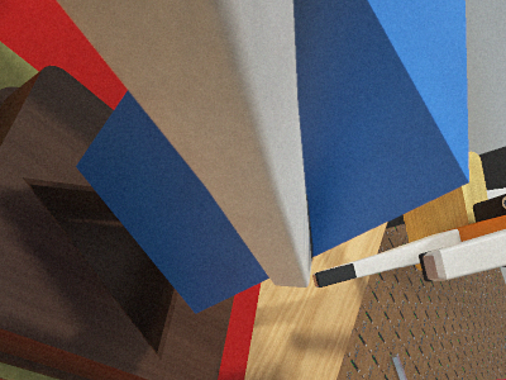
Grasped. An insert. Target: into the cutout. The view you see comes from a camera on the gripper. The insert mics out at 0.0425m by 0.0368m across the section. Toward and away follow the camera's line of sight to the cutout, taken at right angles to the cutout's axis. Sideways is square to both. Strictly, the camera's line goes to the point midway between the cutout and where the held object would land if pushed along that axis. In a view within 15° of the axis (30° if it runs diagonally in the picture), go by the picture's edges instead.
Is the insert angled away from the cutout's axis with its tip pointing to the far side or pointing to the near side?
Far side

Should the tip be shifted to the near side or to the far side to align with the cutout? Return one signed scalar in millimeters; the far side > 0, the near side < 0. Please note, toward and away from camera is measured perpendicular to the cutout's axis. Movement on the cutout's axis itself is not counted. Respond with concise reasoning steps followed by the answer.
Tip at [174, 221], cutout at [139, 247]
Gap along the axis ≈ 13.7 mm
Pushed straight in, it lands at [140, 233]
Its miss has a component of 6.5 px to the far side
Scale that way ≈ 3.0 px/mm
Offset = 6.5 / 3.0 = 2.2 mm
Answer: -2.2

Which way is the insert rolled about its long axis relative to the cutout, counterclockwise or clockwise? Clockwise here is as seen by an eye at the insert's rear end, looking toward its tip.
Clockwise

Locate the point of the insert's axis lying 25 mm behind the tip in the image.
[227, 178]
